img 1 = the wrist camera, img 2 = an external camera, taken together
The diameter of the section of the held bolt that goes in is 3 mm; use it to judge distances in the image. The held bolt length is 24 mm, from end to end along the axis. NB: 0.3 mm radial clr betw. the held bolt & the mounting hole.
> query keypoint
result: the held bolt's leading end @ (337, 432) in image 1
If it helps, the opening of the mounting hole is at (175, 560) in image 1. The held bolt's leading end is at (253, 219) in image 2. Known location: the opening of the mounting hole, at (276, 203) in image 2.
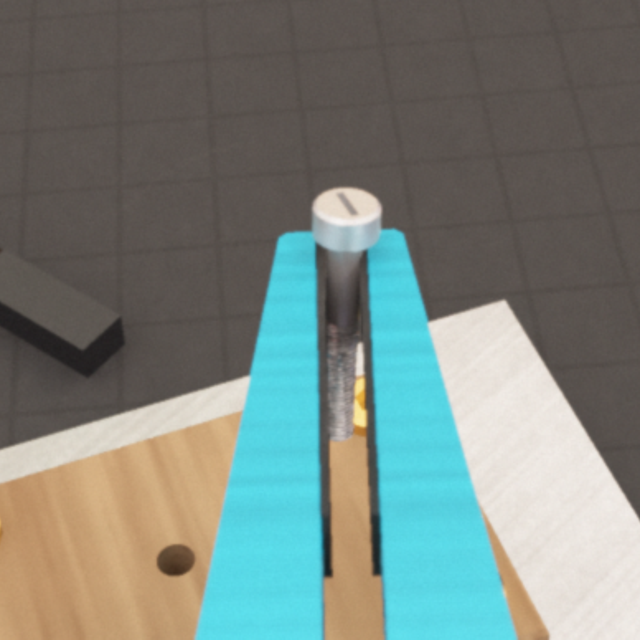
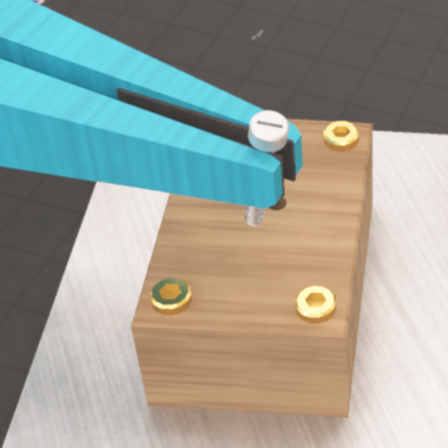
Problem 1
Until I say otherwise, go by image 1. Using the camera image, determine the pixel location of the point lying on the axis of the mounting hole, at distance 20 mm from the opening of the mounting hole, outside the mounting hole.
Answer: (155, 421)

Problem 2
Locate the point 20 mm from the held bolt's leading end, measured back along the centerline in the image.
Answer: (345, 243)

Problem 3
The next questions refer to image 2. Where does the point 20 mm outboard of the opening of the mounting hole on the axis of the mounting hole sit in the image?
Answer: (270, 117)

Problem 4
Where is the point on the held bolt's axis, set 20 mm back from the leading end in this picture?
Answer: (266, 141)

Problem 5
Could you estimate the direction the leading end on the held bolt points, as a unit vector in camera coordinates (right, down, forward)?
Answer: [-0.21, 0.61, 0.76]

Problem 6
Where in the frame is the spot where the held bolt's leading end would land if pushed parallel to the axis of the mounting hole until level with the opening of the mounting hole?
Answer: (258, 270)

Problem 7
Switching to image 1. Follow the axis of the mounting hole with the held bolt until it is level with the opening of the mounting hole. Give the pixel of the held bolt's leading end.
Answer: (340, 514)

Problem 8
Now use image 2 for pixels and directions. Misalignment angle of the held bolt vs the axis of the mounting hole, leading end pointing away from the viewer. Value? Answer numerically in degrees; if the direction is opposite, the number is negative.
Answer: 9.7

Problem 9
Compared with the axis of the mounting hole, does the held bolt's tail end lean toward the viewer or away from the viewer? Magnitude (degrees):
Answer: toward, 9.7°

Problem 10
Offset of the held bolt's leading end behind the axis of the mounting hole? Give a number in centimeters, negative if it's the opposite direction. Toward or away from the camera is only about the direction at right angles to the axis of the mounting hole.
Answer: -1.56

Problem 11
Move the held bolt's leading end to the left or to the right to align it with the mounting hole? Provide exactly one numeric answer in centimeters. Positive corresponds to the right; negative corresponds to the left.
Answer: 0.40

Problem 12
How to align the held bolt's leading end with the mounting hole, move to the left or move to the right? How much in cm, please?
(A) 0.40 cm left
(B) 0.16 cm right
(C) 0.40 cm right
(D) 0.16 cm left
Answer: C
